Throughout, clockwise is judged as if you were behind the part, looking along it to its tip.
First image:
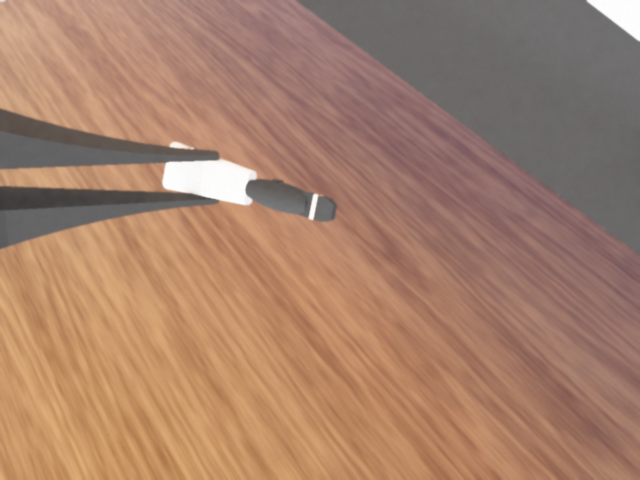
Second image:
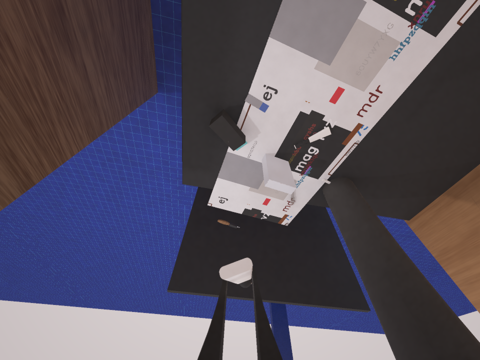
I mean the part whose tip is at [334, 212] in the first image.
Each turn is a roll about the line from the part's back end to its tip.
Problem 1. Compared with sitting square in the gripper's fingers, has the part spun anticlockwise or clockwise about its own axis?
Anticlockwise
